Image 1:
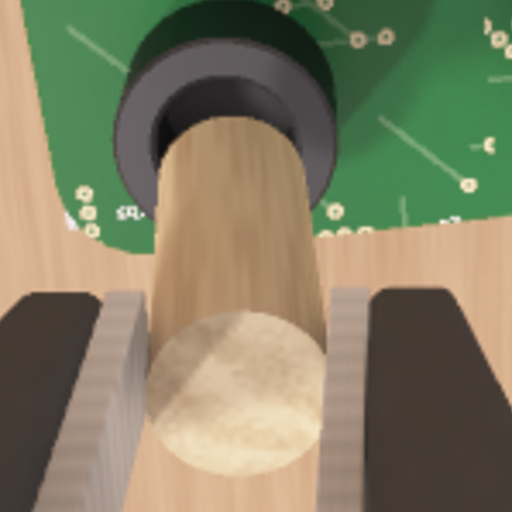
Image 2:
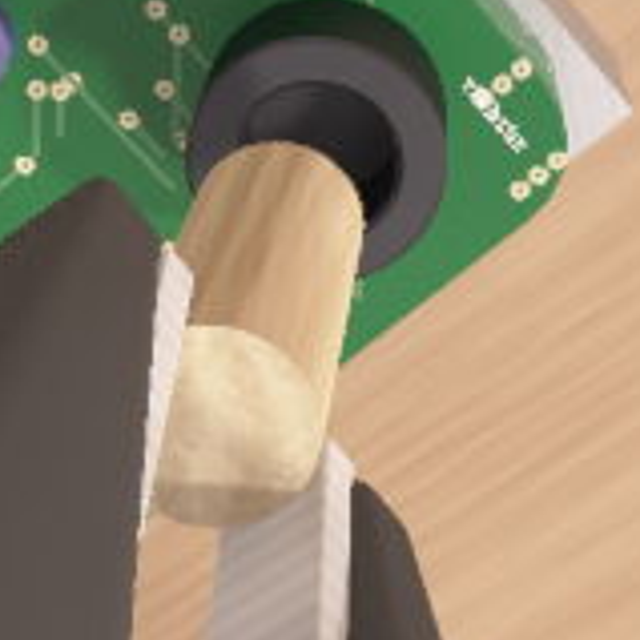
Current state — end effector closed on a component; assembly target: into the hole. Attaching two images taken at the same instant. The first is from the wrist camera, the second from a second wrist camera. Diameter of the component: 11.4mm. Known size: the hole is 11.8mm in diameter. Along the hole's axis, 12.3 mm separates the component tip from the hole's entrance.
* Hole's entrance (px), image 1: (225, 146)
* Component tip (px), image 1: (232, 184)
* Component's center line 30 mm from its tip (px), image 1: (239, 365)
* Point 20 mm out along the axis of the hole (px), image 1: (215, 242)
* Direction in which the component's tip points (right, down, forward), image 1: [-0.13, -0.41, 0.90]
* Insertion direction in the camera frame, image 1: [-0.08, -0.42, 0.91]
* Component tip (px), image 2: (278, 223)
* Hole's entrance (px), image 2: (316, 165)
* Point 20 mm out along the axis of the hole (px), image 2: (298, 266)
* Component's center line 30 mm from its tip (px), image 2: (220, 399)
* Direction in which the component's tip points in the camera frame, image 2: [0.02, -0.34, 0.94]
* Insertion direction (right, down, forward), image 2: [-0.01, -0.38, 0.92]
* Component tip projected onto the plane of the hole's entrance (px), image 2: (290, 164)
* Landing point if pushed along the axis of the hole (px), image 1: (237, 130)
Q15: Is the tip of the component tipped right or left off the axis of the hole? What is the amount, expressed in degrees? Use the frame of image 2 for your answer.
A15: Right, 2°
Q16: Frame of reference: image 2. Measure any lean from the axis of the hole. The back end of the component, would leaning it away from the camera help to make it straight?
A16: Yes
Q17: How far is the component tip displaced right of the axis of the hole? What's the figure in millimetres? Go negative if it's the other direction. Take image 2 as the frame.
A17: -1.8
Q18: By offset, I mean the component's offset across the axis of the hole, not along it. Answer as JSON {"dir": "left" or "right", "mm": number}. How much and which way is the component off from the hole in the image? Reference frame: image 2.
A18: {"dir": "left", "mm": 1.8}
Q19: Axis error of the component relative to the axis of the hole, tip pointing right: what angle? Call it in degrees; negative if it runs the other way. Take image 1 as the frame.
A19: -3
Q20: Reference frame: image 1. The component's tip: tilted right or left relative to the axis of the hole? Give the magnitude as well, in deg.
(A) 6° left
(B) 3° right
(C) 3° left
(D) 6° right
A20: C
